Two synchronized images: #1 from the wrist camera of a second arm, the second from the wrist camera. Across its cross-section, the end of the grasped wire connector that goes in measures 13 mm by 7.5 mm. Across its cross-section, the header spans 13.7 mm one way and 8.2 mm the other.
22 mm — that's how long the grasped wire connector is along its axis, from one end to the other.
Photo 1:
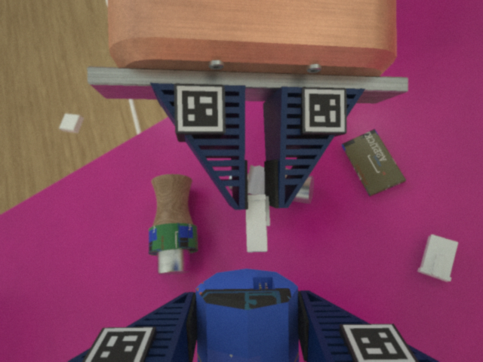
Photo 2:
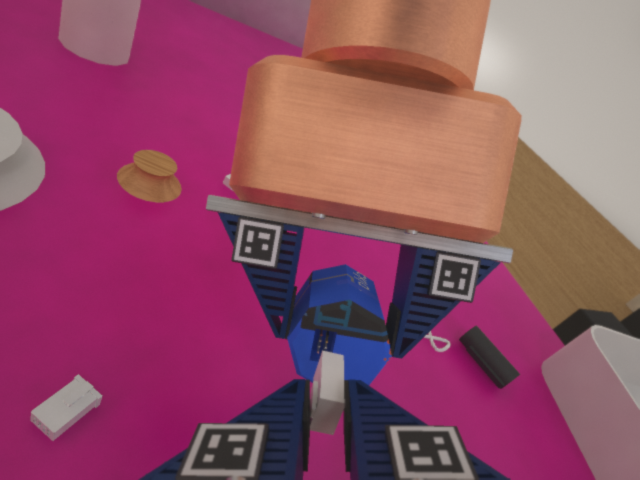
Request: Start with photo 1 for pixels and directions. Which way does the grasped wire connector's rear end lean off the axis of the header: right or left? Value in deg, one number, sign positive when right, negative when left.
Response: -1
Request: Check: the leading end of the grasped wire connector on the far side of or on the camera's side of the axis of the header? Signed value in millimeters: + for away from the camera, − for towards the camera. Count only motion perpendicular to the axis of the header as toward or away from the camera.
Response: -0.2
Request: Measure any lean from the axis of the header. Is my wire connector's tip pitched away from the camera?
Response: No.
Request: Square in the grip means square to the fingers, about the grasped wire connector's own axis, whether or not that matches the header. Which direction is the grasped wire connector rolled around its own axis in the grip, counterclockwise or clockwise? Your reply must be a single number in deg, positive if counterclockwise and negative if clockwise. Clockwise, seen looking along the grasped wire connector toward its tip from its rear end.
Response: -15
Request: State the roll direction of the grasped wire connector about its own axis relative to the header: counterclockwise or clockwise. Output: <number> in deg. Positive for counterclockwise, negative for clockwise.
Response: -4
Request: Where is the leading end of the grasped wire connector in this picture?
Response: (257, 251)
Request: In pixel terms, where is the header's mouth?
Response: (263, 282)
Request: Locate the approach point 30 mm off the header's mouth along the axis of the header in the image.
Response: (262, 207)
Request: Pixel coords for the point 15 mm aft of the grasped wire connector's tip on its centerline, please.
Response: (256, 213)
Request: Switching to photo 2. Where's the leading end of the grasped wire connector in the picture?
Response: (328, 366)
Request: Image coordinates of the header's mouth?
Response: (323, 346)
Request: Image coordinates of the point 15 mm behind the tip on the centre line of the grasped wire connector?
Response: (327, 400)
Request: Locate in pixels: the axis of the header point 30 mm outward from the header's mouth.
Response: (321, 396)
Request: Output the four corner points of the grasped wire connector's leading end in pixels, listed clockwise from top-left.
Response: (322, 350), (343, 354), (333, 381), (313, 377)
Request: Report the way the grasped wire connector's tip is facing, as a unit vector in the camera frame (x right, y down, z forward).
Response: [0.04, -0.45, 0.89]
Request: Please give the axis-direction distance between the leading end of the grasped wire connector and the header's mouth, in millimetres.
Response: 12.9
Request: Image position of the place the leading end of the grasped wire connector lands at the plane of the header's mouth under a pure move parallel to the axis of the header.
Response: (328, 347)
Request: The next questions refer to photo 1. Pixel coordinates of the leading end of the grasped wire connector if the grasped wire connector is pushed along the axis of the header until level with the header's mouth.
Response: (258, 283)
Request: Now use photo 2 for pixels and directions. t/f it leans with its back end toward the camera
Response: false
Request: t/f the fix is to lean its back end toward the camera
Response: true
